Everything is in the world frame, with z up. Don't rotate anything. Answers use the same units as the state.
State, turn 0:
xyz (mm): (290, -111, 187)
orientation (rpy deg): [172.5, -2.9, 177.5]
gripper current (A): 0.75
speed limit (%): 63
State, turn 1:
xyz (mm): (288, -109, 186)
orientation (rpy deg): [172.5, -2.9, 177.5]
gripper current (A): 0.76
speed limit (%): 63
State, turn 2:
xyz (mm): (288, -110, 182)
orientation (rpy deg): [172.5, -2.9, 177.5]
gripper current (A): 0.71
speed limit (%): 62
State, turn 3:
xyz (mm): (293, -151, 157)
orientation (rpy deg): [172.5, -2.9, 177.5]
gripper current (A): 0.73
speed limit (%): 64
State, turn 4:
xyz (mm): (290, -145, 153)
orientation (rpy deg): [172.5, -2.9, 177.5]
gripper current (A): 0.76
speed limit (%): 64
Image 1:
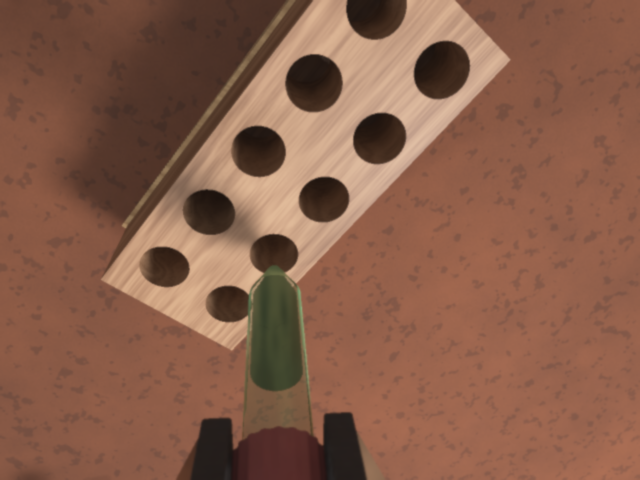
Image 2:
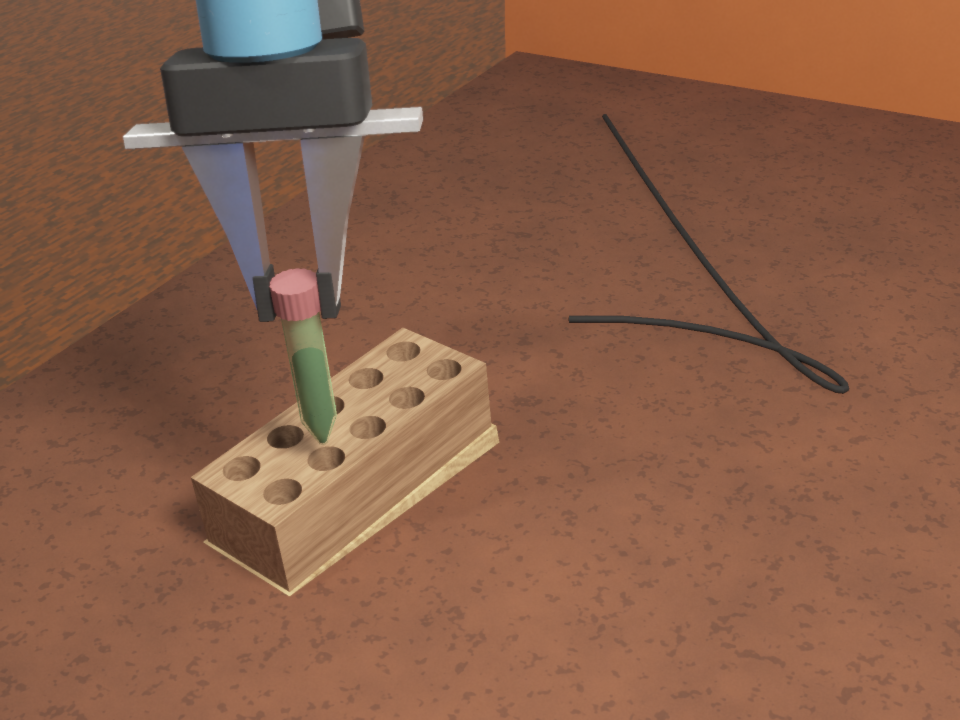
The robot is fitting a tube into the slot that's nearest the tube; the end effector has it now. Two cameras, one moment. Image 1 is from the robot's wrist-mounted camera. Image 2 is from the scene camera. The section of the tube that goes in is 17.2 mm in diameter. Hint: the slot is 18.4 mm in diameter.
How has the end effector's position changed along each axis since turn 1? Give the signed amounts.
(2, -36, -33)
